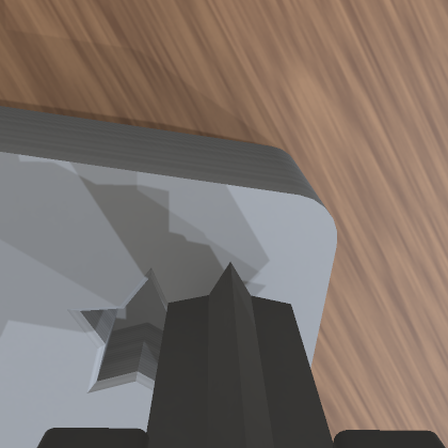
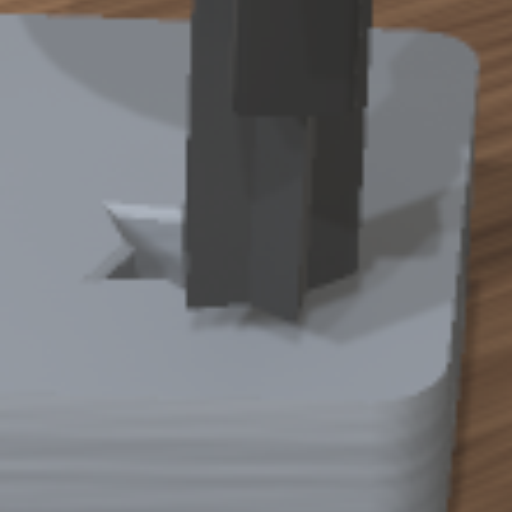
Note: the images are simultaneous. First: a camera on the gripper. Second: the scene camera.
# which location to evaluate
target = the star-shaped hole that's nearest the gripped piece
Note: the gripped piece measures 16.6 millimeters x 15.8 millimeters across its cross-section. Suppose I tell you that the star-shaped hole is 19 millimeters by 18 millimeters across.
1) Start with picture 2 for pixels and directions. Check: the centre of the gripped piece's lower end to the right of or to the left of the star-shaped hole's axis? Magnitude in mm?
6.4 mm right

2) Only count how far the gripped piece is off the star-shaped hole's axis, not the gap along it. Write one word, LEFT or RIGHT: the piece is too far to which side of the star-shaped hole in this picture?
RIGHT

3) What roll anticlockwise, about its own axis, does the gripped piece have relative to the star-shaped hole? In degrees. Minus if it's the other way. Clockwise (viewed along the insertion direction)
8

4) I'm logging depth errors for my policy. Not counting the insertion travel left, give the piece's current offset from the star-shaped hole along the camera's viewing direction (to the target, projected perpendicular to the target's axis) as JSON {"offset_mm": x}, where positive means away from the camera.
{"offset_mm": -12.3}

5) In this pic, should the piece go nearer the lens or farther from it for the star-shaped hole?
Farther

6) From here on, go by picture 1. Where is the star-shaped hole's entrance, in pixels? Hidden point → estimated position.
(141, 342)

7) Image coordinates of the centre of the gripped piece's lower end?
(229, 321)

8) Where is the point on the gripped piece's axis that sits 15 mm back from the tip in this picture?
(233, 395)

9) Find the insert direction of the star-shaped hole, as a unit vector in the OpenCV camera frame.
[-0.01, -0.20, 0.98]

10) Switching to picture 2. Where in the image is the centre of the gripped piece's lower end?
(262, 276)

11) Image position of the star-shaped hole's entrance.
(193, 243)

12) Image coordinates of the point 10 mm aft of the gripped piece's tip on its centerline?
(266, 187)

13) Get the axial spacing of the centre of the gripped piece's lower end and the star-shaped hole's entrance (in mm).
4.3

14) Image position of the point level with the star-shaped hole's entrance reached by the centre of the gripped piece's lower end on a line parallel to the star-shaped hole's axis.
(261, 314)

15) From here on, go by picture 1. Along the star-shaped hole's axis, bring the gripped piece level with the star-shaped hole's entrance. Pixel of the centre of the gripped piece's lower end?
(228, 305)

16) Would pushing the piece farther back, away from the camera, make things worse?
No

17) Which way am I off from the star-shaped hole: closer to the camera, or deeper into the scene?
Closer to the camera.

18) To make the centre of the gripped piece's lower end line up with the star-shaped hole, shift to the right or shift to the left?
Left

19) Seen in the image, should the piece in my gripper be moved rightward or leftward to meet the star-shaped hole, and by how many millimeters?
Leftward, 12.1 mm
